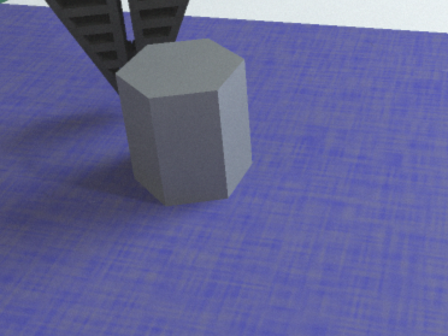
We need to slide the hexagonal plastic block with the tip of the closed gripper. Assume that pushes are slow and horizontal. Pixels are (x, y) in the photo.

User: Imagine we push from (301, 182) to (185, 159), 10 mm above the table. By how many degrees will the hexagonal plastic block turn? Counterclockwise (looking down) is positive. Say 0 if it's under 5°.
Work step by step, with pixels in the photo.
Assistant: In the photo, it goes mostly left.
The center of mass is at (187, 120). Projected to the push's height, it's at (190, 145).
The push's line passes below the center of mass.
Pushing left, below the center of mass, turns it clockwise.
Answer: -61
